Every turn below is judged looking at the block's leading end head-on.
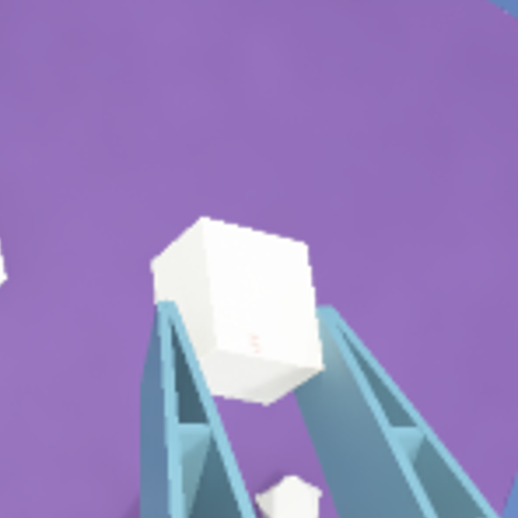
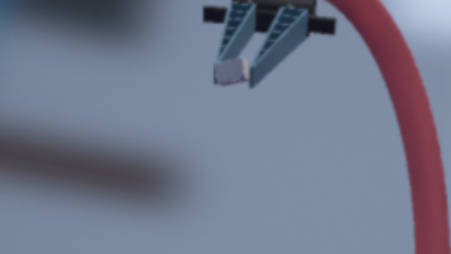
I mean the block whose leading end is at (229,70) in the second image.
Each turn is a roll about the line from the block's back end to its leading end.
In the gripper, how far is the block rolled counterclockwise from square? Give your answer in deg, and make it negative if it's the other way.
+18

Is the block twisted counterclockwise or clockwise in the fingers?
counterclockwise
